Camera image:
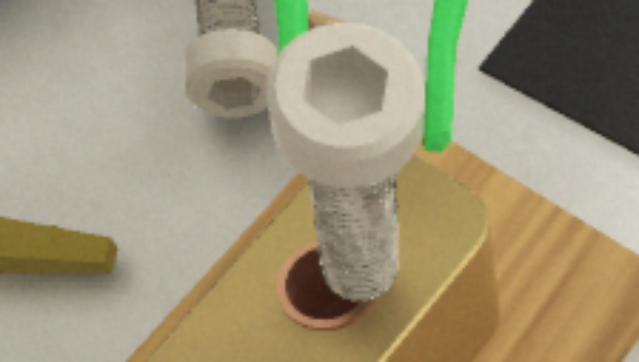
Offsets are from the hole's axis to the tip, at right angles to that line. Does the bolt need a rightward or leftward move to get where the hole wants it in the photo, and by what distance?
Leftward, 7.6 mm
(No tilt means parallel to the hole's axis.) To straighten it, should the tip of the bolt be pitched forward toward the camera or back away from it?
The tip should be pitched forward toward the camera.
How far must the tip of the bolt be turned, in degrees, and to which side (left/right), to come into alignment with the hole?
5 degrees, right
